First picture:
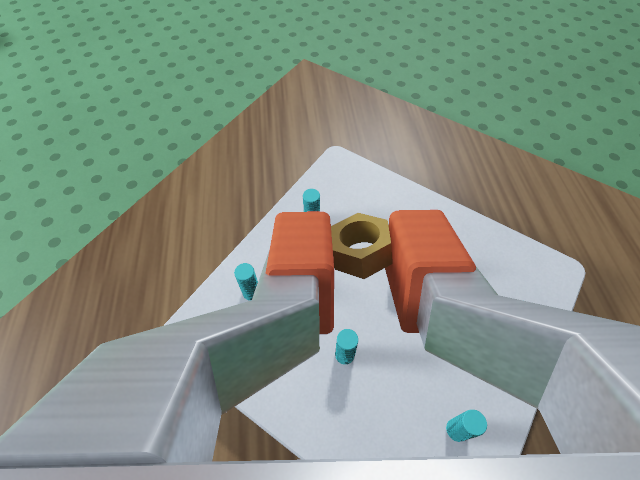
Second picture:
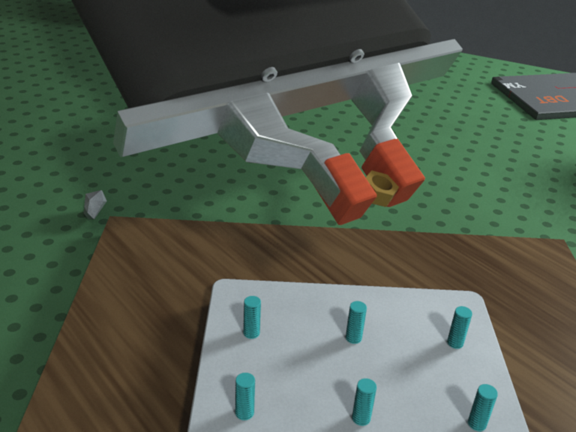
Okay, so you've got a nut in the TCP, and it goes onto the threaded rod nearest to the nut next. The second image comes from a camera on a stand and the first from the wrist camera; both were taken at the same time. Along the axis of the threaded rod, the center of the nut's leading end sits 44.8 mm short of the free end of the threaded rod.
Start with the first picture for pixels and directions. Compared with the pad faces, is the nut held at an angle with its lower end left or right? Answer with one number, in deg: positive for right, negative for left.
9

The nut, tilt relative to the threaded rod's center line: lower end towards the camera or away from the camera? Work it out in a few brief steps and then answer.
Lower end at [362, 255]
10 mm back along its center line: [356, 211]
If it were straight, that would be at [368, 222]
The difference has a component of 11.4 px away from the camera
At about 5.36 px/mm, that's 11.4 / 5.36 = 2.1 mm
Its upper end leans asin(2.1 / 10) = 12° that way, so its lower end points towards the camera
So: Towards

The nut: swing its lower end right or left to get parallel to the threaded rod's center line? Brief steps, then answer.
Lower end at [362, 255]
10 mm back along its center line: [356, 211]
If it were straight, that would be at [368, 222]
The difference has a component of 14.4 px left
At about 6.61 px/mm, that's 14.4 / 6.61 = 2.2 mm
Its upper end leans asin(2.2 / 10) = 13° that way, so its lower end points right
So: Left

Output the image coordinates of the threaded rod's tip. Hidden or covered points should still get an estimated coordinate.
[347, 338]

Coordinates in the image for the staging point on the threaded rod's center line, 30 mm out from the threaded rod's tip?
[356, 292]

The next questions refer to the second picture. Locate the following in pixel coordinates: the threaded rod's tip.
[358, 306]

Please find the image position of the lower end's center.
[375, 195]

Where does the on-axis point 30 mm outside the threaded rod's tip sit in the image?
[369, 234]

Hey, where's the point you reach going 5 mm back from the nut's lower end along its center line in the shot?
[382, 182]

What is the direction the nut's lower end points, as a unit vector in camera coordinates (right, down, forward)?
[-0.33, 0.71, 0.63]

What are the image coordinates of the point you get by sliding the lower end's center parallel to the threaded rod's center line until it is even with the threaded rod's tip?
[358, 306]

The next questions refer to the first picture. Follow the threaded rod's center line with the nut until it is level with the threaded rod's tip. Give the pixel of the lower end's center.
[347, 339]

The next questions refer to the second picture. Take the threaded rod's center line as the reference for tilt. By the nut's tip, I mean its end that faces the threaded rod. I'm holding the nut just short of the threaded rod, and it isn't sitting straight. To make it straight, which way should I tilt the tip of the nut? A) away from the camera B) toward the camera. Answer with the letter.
B

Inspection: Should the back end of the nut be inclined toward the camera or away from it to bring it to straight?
The back end should be inclined 4° away from the camera.
